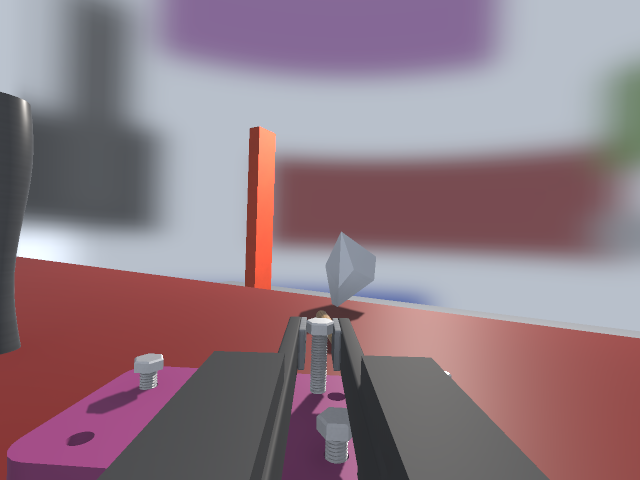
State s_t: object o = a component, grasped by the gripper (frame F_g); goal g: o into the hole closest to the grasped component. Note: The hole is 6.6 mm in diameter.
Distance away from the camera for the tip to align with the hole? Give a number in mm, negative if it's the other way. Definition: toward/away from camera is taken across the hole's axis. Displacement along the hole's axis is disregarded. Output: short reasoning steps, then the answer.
Tip at (317, 390), hole at (336, 396)
Gap along the axis ≈ 1.1 mm
Pushed straight in, it lands at (317, 393)
Its miss has a component of 1.7 px further from the camera
Scale that way ≈ 1.28 px/mm
Offset = 1.7 / 1.28 = 1.3 mm
Answer: -1.3
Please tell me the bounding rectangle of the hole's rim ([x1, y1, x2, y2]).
[327, 392, 345, 400]
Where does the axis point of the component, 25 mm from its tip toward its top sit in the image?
(320, 321)
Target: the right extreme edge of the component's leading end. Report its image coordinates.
(325, 391)
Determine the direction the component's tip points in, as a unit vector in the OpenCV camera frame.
[-0.03, 1.00, 0.02]
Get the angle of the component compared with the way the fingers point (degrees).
90 degrees
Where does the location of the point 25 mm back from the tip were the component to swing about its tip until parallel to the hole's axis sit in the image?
(320, 321)
